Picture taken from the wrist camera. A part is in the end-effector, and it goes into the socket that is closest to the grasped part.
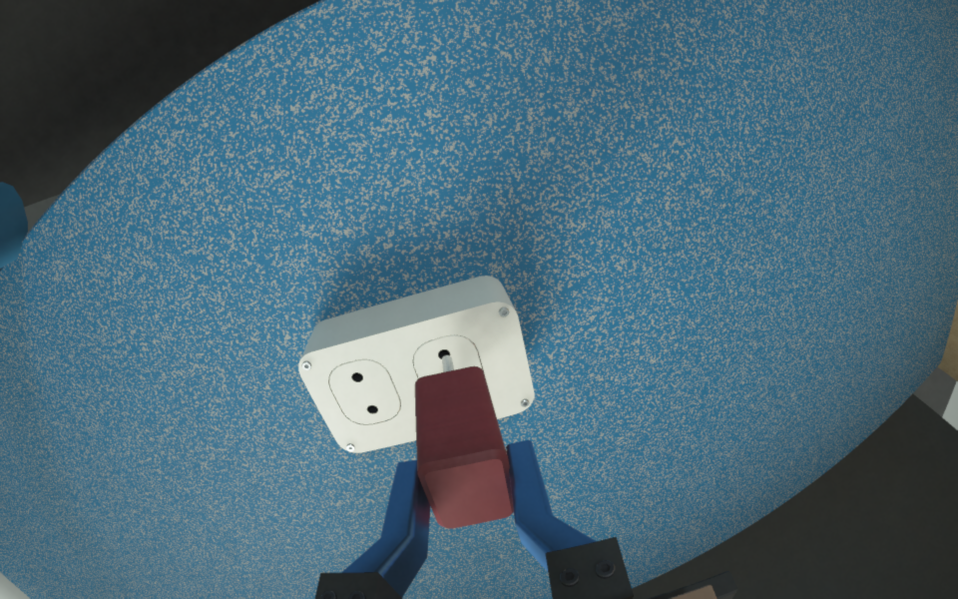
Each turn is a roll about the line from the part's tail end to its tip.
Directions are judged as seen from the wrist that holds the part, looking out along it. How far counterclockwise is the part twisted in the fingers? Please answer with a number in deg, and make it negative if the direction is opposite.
-4

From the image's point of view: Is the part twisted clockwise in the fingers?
yes
